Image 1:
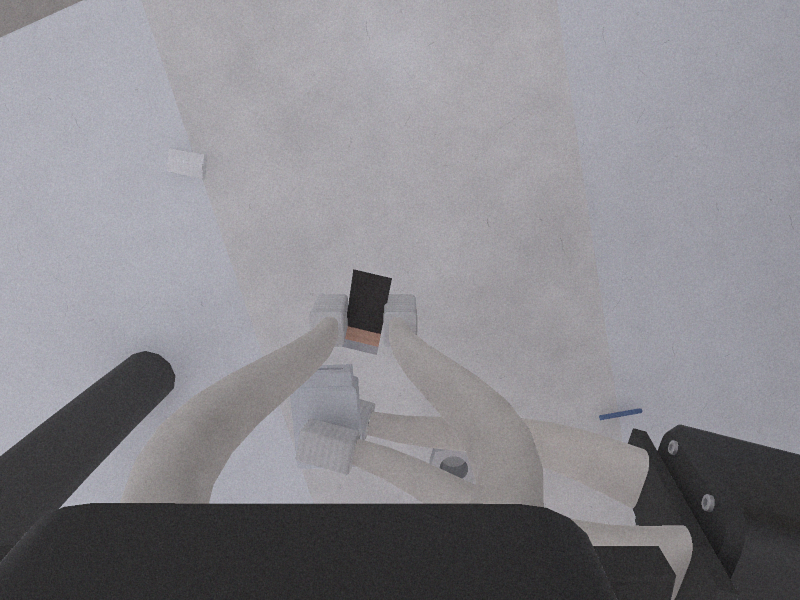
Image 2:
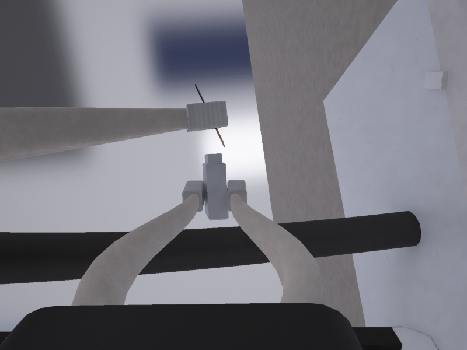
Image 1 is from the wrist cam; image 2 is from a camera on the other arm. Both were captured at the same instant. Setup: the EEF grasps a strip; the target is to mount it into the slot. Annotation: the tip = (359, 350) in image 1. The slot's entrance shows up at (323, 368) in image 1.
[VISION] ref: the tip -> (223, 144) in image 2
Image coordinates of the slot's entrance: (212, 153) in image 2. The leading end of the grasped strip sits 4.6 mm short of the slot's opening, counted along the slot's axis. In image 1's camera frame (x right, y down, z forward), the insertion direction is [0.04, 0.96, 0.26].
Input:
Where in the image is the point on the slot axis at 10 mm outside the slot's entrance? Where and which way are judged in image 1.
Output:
(321, 341)
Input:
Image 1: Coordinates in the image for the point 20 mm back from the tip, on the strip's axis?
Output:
(367, 307)
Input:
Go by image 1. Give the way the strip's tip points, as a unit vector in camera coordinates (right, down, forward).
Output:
[-0.17, 0.76, 0.63]
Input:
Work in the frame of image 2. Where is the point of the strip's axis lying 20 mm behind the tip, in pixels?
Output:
(207, 109)
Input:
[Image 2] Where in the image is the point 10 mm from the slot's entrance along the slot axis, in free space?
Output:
(211, 136)
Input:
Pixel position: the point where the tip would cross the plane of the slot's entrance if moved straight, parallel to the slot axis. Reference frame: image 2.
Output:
(224, 153)
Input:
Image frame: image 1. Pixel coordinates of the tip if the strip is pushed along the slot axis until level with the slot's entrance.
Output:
(360, 362)
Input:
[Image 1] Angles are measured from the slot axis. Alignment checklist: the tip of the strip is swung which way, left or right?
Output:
left
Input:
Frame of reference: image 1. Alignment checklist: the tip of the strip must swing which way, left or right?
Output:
right
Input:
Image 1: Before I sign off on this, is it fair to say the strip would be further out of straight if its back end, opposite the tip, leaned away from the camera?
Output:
No
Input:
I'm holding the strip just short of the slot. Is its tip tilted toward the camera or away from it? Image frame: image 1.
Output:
Away from the camera.
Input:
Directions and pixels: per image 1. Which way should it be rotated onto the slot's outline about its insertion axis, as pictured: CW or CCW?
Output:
CCW
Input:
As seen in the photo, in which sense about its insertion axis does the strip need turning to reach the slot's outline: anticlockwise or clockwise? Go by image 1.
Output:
anticlockwise
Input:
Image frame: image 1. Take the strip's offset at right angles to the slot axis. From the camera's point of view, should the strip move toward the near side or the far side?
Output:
Toward the near side.
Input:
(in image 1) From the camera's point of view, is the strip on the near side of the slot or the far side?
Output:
The far side.
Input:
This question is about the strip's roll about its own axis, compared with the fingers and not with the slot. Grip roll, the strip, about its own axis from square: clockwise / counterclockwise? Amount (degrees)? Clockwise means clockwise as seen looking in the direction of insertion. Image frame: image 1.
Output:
10 degrees clockwise
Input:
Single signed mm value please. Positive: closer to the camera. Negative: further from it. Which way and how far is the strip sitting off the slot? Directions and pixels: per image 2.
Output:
11.8
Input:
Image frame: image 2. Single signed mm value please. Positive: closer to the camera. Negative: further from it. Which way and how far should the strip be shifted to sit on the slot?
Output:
-11.8
